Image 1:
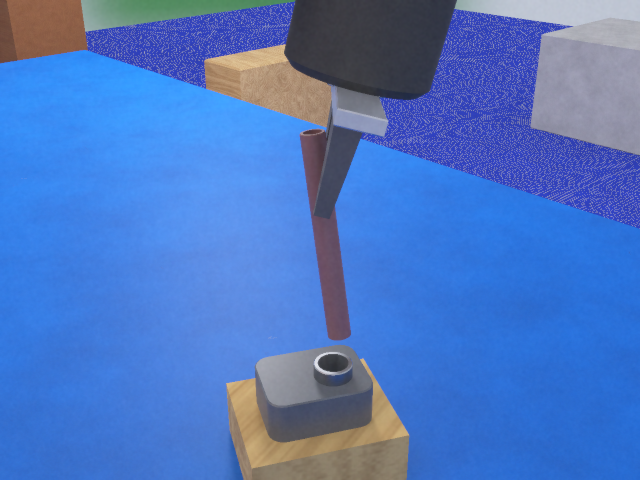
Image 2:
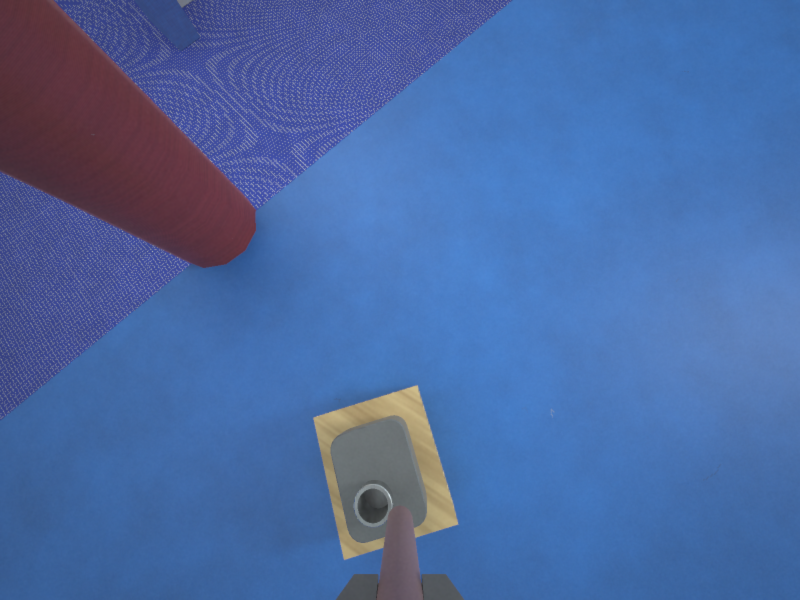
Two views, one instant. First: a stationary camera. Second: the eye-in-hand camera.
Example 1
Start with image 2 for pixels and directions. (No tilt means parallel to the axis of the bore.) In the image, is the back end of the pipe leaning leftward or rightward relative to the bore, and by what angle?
Rightward, 2°
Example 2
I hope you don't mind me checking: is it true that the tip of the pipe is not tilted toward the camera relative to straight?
Yes
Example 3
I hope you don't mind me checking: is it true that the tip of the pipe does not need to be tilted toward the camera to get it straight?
No
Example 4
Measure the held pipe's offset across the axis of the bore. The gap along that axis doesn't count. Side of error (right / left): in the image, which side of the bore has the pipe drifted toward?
Right
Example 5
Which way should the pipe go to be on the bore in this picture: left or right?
left
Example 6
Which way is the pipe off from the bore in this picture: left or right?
right
